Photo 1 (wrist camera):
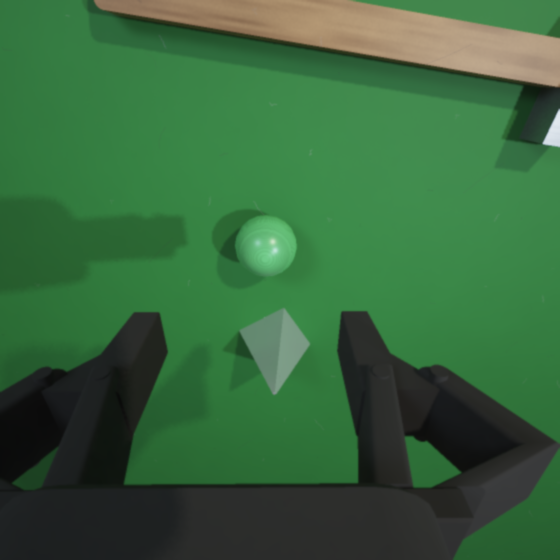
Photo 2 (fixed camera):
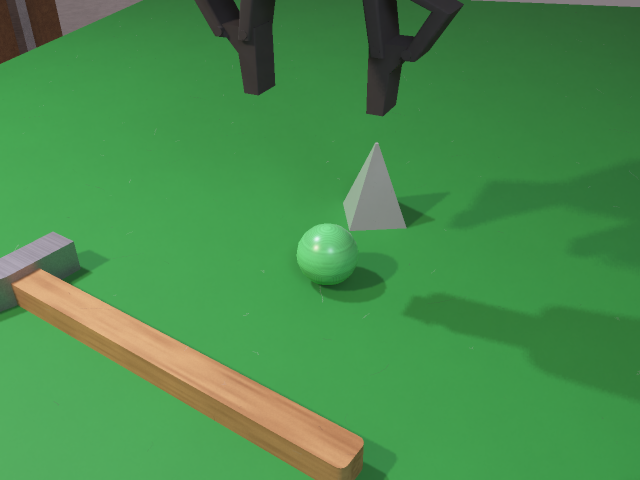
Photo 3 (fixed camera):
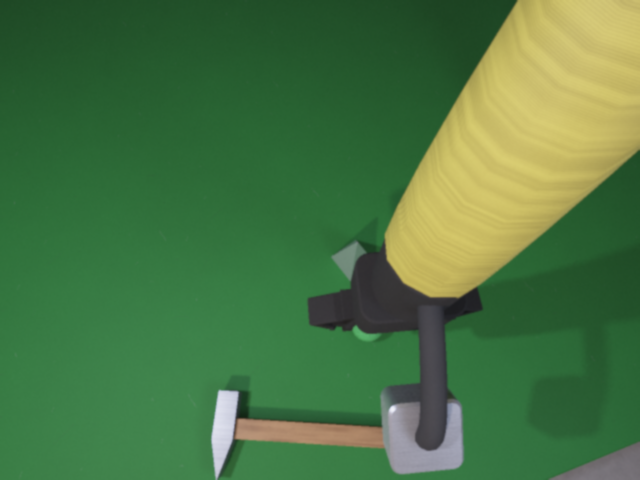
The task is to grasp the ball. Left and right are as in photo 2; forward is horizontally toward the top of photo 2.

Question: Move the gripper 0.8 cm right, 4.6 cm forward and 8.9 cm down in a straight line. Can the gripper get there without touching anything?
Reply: Yes.
